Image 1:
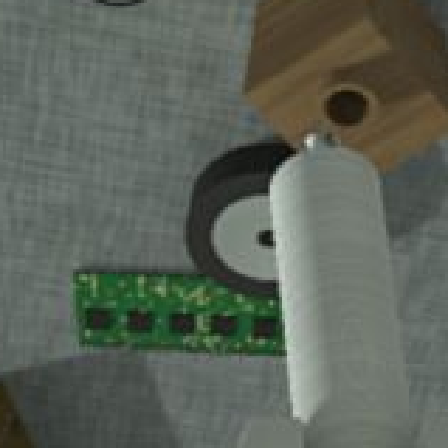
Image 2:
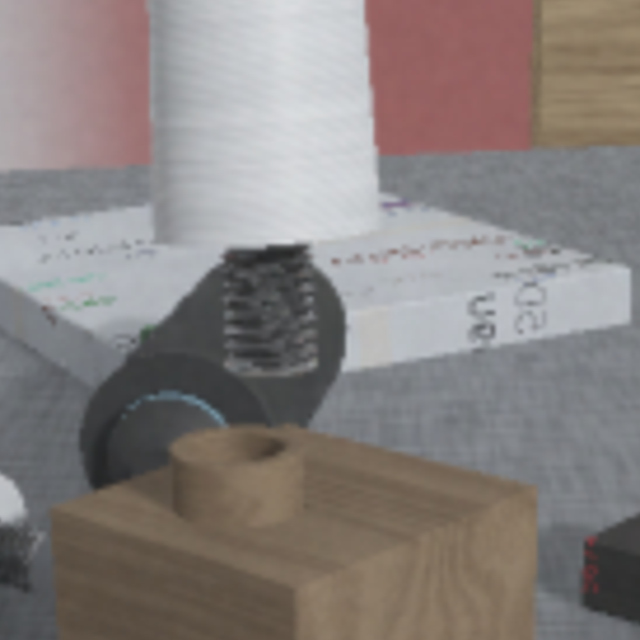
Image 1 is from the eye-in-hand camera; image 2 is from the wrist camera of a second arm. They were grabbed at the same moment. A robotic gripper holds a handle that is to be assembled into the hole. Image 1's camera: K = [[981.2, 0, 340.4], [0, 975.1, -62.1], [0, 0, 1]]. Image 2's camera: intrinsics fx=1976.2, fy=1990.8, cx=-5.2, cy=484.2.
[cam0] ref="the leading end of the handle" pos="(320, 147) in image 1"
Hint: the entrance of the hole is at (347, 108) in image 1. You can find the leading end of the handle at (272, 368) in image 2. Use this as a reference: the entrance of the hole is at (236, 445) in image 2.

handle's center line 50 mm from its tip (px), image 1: (341, 322)
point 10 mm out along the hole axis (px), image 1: (347, 135)
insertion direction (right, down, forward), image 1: [0.01, -0.46, 0.89]
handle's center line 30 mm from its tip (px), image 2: (258, 78)
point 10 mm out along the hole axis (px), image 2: (233, 357)
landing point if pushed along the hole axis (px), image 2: (275, 460)
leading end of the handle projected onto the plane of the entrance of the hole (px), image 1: (321, 119)
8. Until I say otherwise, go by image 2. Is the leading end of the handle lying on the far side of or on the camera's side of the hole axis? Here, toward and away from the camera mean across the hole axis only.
camera's side
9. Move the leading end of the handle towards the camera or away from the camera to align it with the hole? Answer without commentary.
away
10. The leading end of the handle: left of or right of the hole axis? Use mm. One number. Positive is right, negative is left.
4.1
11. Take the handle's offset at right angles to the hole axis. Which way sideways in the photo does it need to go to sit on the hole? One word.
left
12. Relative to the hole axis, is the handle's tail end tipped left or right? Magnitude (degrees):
left, 1°
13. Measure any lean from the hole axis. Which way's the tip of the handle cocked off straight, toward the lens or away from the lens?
Toward
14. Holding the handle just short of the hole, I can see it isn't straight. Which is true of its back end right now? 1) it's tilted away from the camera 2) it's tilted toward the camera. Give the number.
1
